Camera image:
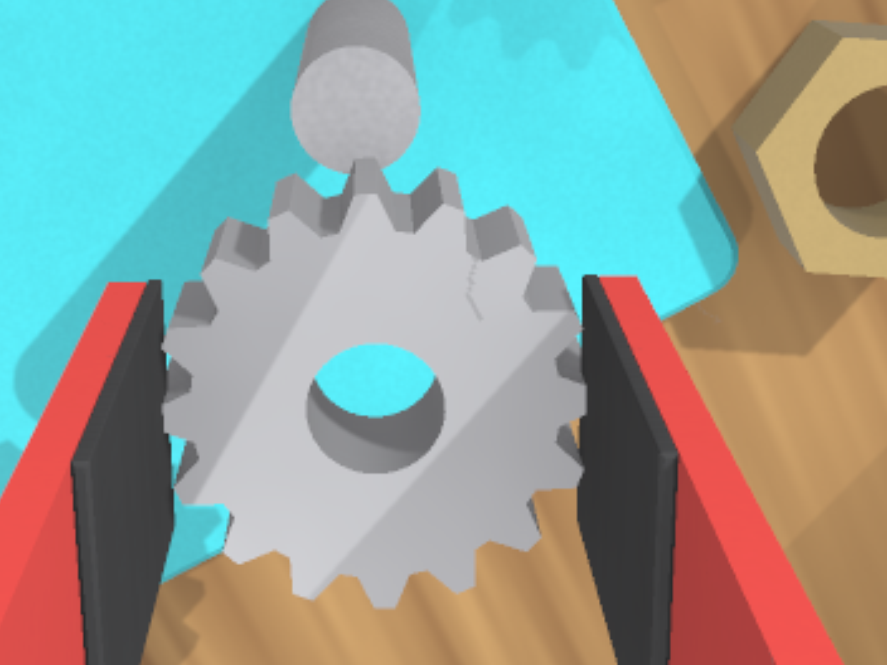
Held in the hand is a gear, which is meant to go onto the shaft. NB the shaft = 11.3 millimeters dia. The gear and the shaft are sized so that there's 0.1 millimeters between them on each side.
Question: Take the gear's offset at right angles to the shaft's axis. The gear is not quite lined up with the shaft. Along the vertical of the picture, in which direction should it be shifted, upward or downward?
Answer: Upward

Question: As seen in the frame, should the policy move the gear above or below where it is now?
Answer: Above

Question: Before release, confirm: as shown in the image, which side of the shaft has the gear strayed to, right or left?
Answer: Right
